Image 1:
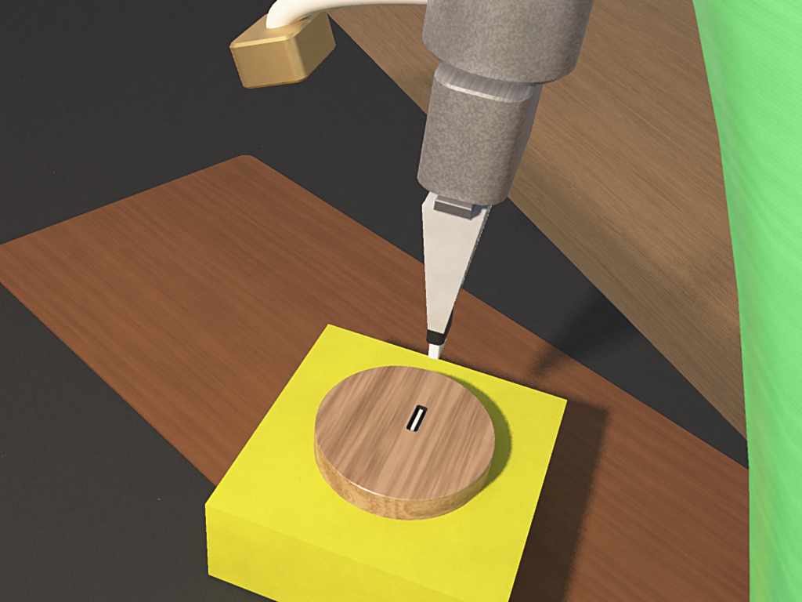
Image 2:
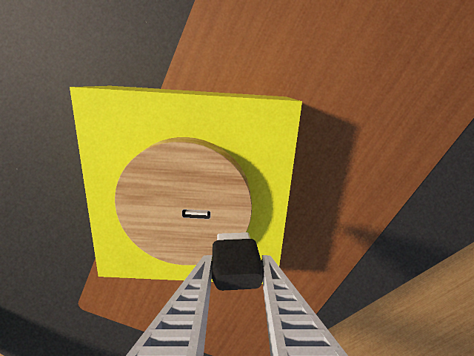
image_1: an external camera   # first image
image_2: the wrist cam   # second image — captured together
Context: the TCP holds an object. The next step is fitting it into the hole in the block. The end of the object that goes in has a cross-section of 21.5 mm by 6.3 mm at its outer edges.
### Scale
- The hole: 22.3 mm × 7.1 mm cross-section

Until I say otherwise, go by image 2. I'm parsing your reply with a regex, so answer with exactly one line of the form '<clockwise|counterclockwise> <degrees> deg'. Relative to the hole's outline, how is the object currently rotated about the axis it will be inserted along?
counterclockwise 3 deg
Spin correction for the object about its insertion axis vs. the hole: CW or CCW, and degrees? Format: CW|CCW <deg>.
CW 3
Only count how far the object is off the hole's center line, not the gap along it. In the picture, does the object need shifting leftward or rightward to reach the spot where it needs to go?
It needs shifting leftward.
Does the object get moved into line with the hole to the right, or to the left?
left
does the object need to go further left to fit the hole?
yes
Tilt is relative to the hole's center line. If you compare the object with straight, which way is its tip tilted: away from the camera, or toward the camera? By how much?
Away from the camera, 4 degrees
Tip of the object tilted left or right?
Left
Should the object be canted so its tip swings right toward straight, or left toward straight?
Right
